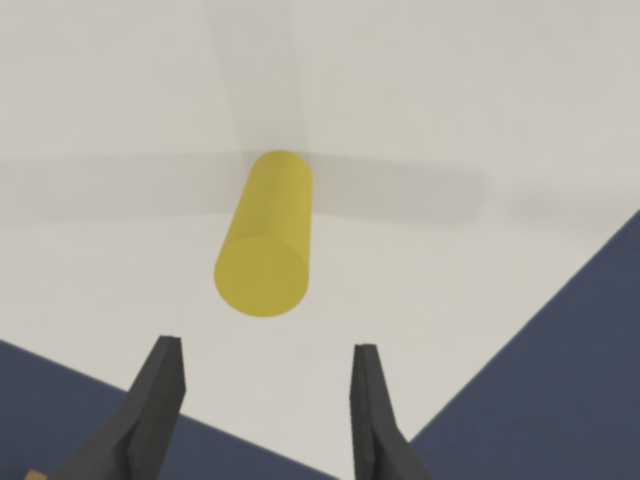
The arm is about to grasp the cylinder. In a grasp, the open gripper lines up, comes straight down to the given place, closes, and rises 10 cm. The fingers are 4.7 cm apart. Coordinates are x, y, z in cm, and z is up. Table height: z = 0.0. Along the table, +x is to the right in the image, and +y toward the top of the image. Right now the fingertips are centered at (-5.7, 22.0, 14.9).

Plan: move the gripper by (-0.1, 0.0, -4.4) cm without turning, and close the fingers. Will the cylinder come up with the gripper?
No.

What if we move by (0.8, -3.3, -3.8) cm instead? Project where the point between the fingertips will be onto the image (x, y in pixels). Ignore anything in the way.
(303, 364)

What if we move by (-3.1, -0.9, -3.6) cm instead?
(190, 317)

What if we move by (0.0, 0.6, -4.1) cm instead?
(278, 274)

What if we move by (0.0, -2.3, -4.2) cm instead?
(281, 337)

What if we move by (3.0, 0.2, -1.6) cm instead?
(370, 327)

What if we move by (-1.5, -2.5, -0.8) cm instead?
(228, 409)

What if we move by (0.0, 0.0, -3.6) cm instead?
(278, 295)
